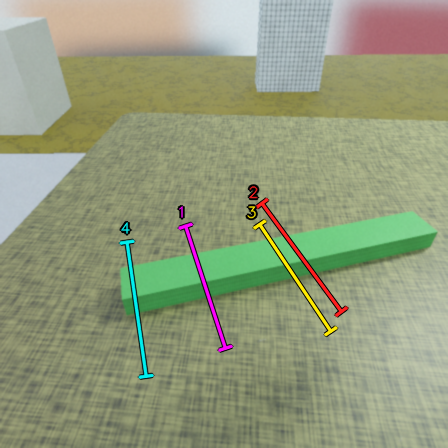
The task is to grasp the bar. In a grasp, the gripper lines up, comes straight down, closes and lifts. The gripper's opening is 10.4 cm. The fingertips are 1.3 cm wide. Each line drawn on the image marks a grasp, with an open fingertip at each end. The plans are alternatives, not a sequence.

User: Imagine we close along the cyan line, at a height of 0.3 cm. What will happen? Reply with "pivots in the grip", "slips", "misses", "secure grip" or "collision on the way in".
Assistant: secure grip

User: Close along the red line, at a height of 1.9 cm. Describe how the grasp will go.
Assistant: The fingers miss it, and close on air.
